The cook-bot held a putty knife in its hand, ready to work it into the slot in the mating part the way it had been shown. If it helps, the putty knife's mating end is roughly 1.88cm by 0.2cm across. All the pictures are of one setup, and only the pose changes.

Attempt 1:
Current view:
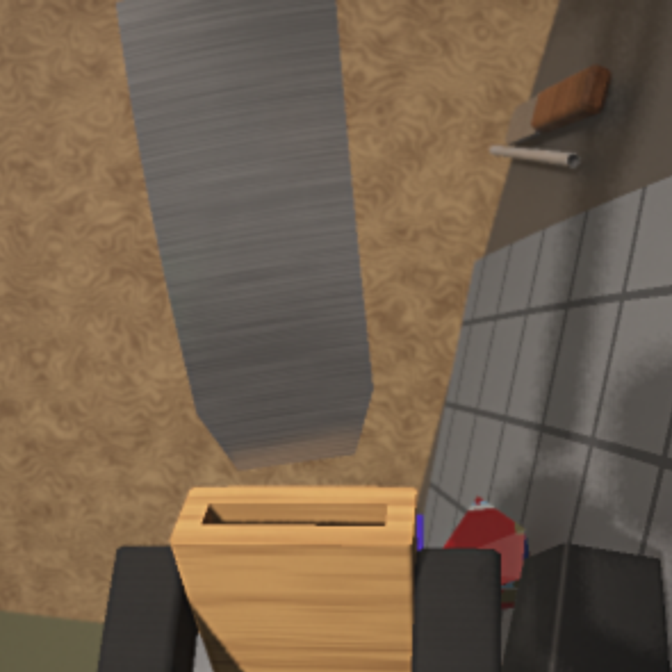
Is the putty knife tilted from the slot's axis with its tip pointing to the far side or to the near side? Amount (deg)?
near side, 5 degrees
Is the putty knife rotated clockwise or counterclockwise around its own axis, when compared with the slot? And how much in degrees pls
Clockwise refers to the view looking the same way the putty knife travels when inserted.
counterclockwise, 9 degrees
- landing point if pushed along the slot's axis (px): [300, 487]
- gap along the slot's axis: 3.9 mm

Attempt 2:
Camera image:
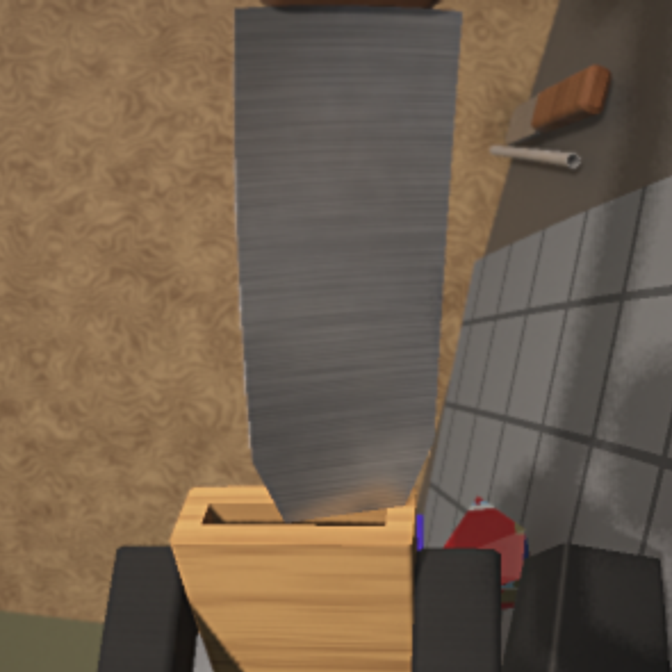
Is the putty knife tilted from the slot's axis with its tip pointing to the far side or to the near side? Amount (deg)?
near side, 6 degrees
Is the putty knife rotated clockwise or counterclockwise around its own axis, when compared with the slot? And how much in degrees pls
counterclockwise, 19 degrees
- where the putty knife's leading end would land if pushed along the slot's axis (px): [345, 516]
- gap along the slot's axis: 0.7 mm

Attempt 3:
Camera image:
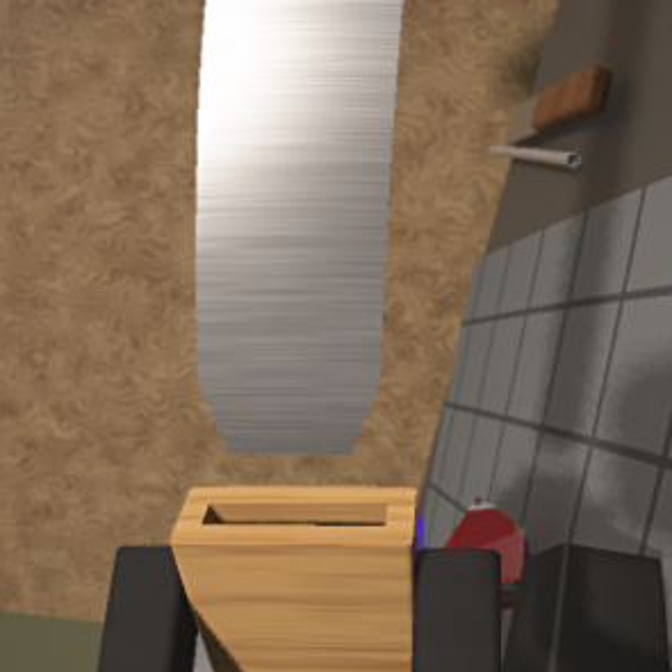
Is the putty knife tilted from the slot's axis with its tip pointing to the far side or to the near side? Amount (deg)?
near side, 18 degrees
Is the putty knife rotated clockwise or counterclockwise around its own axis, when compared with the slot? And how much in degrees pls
counterclockwise, 4 degrees
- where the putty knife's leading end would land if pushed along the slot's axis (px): [297, 502]
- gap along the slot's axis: 6.9 mm

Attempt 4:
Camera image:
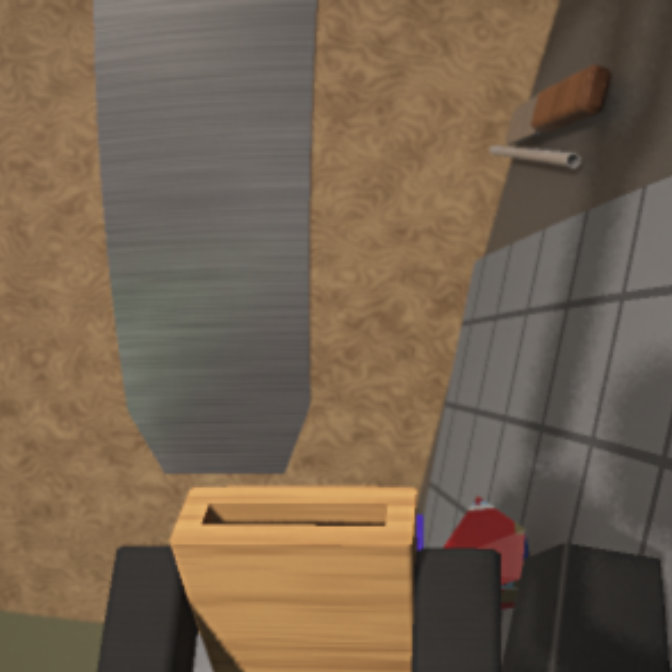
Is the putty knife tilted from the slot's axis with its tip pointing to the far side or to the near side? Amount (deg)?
near side, 4 degrees
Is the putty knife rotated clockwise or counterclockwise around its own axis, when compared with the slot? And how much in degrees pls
counterclockwise, 5 degrees
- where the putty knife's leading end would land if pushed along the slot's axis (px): [234, 512]
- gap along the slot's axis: 5.8 mm

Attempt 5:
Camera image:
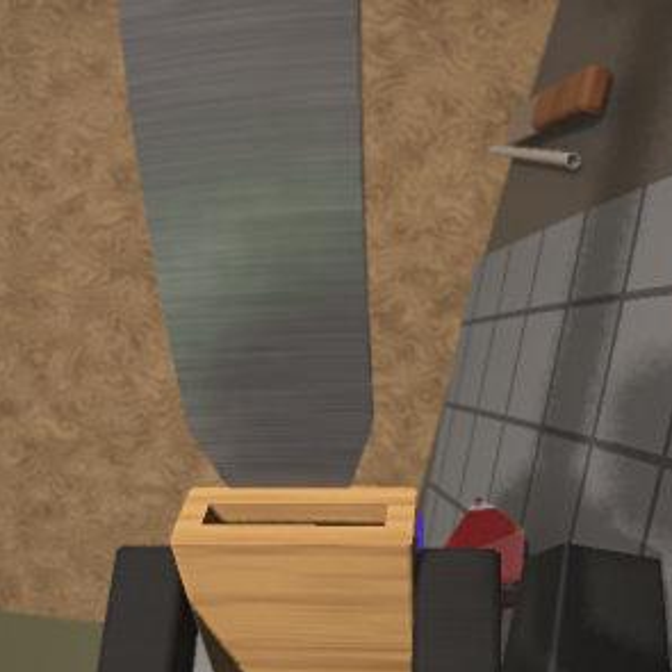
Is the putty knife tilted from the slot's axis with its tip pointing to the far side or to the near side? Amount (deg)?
0 degrees
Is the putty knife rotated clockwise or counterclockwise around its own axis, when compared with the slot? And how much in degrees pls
0 degrees
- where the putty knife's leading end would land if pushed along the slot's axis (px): [293, 514]
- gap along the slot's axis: 4.0 mm

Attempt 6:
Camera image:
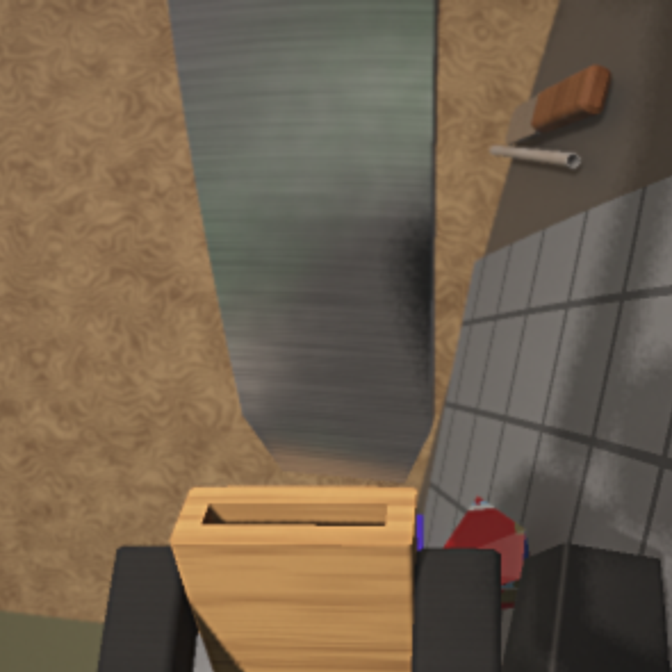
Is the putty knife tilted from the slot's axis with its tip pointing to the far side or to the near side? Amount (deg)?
far side, 8 degrees
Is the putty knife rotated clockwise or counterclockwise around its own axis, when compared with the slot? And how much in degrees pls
clockwise, 7 degrees
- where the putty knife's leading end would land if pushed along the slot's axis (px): [347, 513]
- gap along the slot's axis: 5.4 mm

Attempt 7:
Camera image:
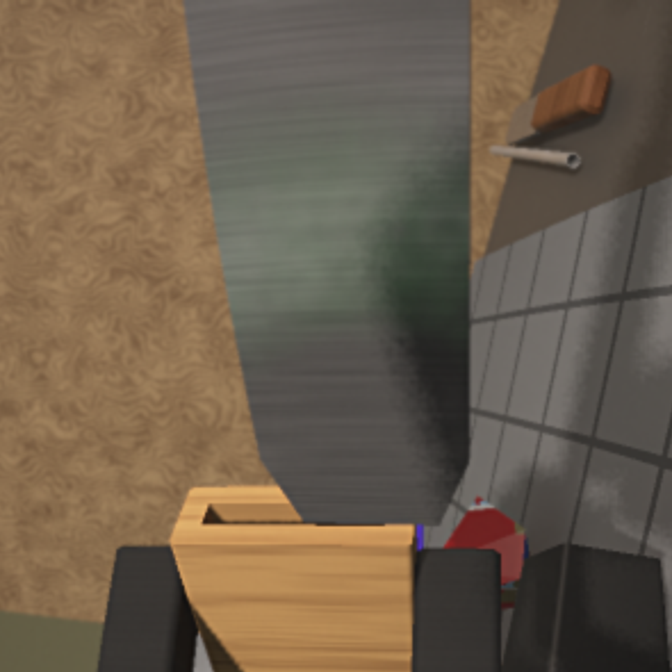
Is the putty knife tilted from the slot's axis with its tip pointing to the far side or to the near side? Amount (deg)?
0 degrees
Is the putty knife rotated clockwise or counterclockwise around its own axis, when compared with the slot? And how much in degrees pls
clockwise, 3 degrees
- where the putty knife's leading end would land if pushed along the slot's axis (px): [375, 564]
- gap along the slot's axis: 5.9 mm

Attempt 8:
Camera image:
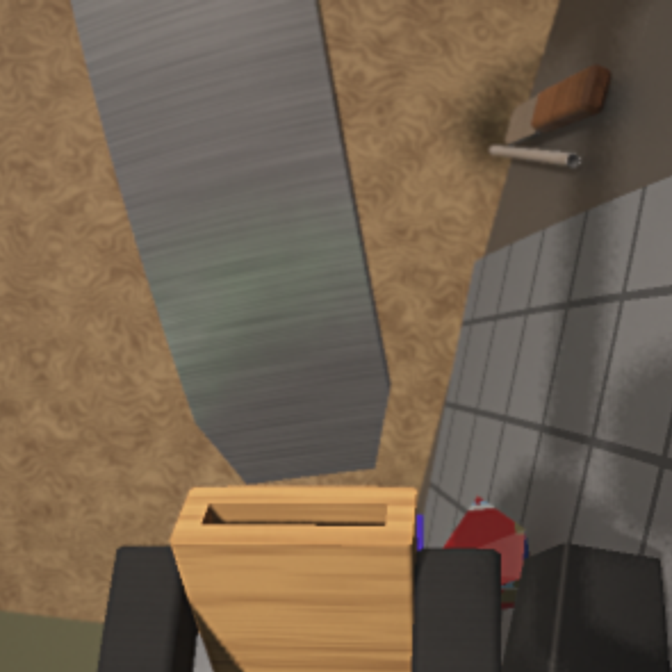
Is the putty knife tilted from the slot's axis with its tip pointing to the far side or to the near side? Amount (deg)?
near side, 6 degrees
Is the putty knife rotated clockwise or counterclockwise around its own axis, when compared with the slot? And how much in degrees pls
0 degrees
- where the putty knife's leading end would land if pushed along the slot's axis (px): [319, 538]
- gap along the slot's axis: 8.5 mm
